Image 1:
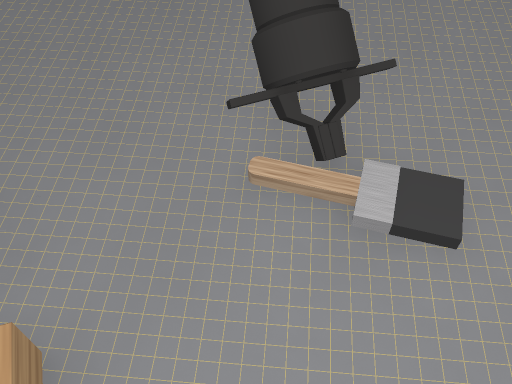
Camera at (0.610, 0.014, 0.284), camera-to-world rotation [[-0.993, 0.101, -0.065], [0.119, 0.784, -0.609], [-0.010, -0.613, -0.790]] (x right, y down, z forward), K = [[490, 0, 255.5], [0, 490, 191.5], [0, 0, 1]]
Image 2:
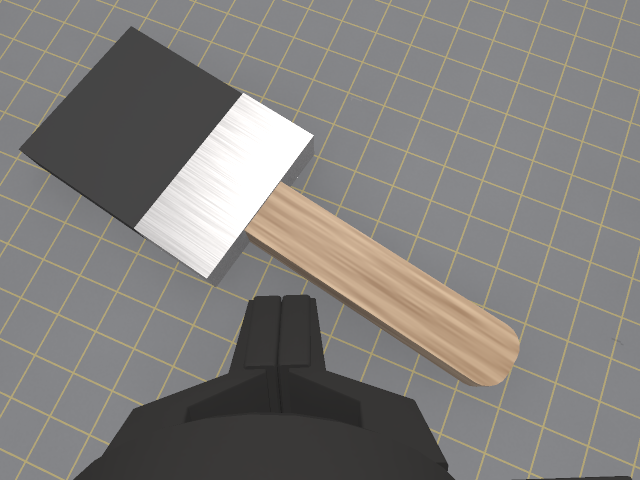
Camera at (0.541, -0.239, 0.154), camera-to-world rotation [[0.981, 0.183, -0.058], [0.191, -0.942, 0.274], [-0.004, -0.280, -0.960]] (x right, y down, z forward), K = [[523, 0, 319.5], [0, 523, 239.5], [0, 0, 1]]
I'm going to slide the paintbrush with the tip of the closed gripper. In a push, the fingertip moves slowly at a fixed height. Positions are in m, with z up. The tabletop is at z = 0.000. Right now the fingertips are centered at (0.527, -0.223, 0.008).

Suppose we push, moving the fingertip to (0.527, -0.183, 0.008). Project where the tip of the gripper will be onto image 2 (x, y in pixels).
(309, 190)

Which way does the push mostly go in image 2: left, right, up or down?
up

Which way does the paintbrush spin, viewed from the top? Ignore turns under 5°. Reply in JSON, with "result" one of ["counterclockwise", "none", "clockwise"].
{"result": "counterclockwise"}
